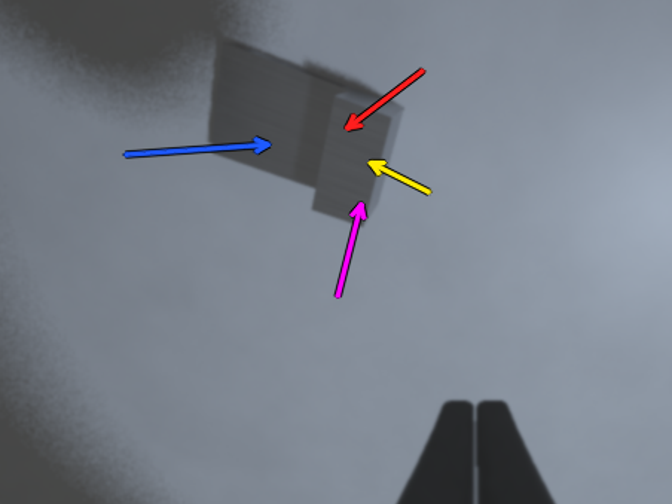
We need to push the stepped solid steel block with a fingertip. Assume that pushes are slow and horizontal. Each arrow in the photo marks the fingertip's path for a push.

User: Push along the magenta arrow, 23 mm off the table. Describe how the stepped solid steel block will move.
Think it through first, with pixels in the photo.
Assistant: The push goes from (337, 295) to (361, 204).
In the photo, it goes mostly up.
The center of mass is at (327, 142). Projected to the push's height, it's at (322, 145).
The push's line passes right of the center of mass.
Pushing up, right of the center of mass, turns it counterclockwise.
Answer: It slides, and turns counterclockwise by about 15° (seen from above).
